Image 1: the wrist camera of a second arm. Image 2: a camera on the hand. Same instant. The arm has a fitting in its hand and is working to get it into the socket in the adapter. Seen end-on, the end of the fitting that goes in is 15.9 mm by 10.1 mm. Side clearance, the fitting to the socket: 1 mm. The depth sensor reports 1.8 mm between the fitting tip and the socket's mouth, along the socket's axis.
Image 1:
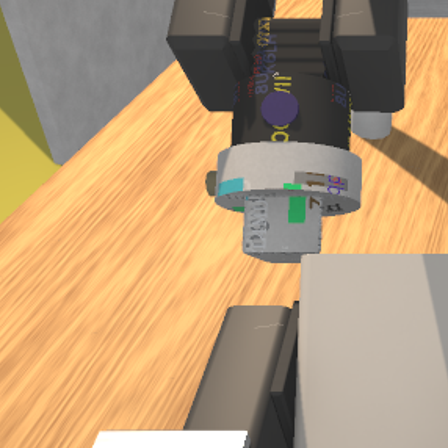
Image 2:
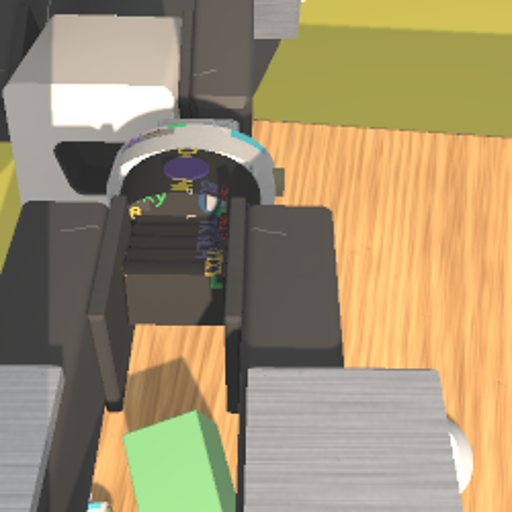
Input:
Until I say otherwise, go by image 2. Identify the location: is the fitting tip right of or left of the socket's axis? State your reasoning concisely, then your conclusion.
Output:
Tip at (199, 140), socket at (101, 169)
Gap along the axis ≈ 1.8 mm
Pushed straight in, it lands at (199, 136)
Its miss has a component of 87.5 px right
Scale that way ≈ 4.92 px/mm
Offset = 87.5 / 4.92 = 17.8 mm
=> Right
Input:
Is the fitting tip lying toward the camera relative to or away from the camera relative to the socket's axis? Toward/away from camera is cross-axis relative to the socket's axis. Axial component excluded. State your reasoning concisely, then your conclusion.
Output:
Image 2: tip at (199, 140), socket at (101, 169)
Image 1: tip at (286, 257), socket at (389, 274)
Let g be the gap along the axis, d the offset away from image 2's camera, and s the offset to the right in image 2
s ≈ 17.8 mm
In image 2 it looks -11.9 mm out along the axis: 0.52 g + 0.85 d - 0.08 s = -11.9
In image 1 it looks 3.0 mm out along the axis: 0.98 g - 0.19 d - 0.07 s = 3.0
Solving: g = 1.7 mm, d = -13.4 mm
=> Toward
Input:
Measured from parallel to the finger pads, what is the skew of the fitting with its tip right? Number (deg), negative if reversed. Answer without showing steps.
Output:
0
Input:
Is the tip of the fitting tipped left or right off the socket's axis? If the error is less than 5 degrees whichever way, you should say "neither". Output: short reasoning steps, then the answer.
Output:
Tip at (199, 140)
50 mm back along its center line: (176, 295)
If it were straight, that would be at (176, 295)
The difference has a component of 0.0 px left
At about 6.67 px/mm, that's 0.0 / 6.67 = 0.0 mm
Its rear end leans asin(0.0 / 50) = 0° that way
=> neither
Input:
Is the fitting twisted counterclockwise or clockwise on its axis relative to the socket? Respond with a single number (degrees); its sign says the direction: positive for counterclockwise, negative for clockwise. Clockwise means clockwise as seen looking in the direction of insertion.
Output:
0
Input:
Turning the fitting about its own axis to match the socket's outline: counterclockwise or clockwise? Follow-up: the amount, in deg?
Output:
0 degrees
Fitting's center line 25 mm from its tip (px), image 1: (291, 144)
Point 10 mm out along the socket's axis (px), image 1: (390, 230)
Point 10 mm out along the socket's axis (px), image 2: (92, 194)
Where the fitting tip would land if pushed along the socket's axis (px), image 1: (286, 266)
